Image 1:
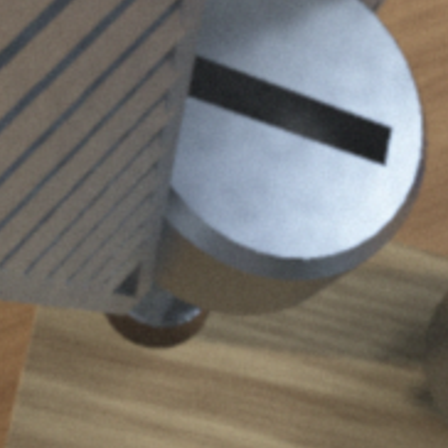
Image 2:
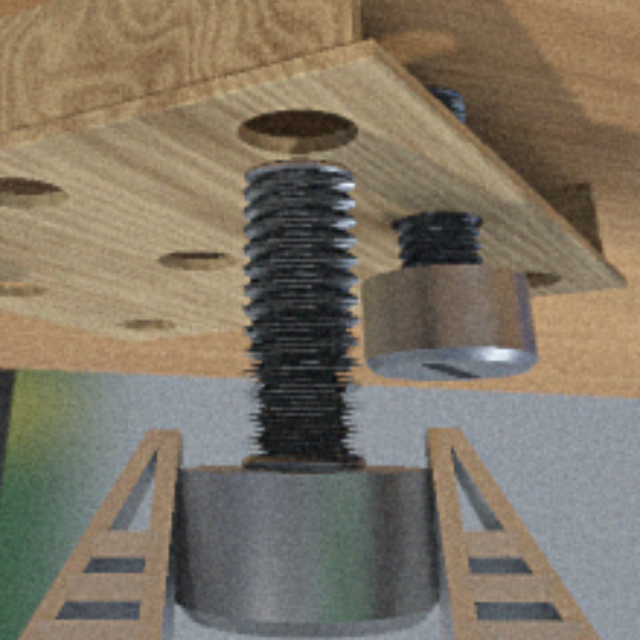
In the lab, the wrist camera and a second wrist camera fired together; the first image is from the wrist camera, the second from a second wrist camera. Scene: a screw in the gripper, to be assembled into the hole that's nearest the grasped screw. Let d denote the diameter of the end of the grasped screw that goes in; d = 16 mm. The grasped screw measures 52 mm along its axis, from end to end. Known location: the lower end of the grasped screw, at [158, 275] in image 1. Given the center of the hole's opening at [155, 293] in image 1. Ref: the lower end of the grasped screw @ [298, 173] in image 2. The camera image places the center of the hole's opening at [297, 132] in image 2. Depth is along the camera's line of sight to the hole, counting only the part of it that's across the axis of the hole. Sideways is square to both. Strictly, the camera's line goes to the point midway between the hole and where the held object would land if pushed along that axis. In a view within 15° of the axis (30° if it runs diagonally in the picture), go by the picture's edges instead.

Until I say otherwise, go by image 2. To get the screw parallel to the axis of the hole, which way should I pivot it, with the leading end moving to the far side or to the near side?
Far side

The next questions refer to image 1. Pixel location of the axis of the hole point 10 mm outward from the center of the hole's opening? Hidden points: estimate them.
[167, 270]

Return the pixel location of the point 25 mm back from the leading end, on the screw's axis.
[205, 214]

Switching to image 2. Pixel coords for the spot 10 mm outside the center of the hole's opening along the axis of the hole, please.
[299, 200]

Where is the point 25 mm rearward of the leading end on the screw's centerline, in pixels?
[301, 365]

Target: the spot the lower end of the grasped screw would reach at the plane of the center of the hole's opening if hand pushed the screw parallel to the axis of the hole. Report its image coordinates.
[297, 130]

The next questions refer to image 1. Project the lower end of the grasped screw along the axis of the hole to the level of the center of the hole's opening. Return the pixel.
[150, 289]

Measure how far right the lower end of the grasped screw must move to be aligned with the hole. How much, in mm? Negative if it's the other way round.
+0.9

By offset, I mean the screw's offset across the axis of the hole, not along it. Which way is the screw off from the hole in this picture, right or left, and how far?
Left, 0.9 mm

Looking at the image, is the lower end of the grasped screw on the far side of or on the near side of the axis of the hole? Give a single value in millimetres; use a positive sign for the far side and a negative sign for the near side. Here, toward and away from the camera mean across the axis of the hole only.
+0.2
